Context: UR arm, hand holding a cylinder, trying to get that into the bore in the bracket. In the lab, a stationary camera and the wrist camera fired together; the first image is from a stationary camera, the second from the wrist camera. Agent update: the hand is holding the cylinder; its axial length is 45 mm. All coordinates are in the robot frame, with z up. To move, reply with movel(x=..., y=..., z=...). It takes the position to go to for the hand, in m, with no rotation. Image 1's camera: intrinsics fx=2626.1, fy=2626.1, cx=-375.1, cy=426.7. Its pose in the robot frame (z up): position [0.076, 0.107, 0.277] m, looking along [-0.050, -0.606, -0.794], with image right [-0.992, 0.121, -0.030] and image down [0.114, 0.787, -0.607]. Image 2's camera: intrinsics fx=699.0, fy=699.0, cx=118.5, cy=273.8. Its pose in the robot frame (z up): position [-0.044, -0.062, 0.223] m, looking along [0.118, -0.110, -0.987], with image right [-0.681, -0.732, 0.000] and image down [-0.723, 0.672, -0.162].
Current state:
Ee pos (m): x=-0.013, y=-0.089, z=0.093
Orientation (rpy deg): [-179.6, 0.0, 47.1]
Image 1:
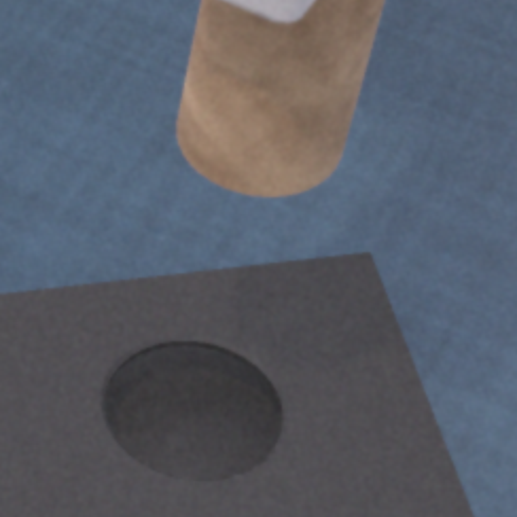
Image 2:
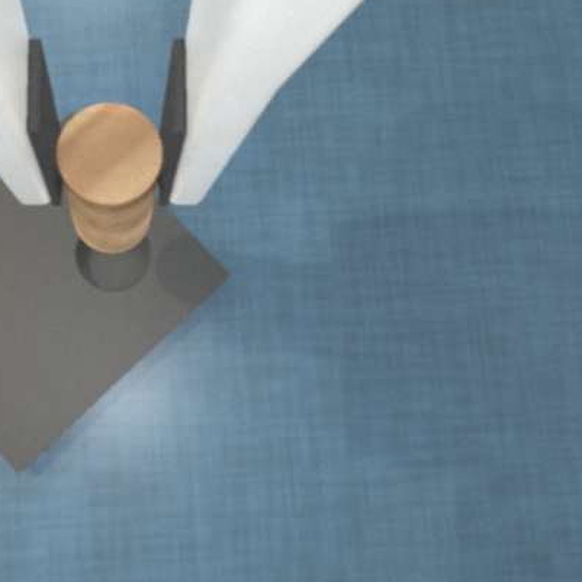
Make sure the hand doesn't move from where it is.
movel(x=-0.013, y=-0.089, z=0.093)
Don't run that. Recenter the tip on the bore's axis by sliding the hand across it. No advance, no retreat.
movel(x=-0.013, y=-0.089, z=0.093)
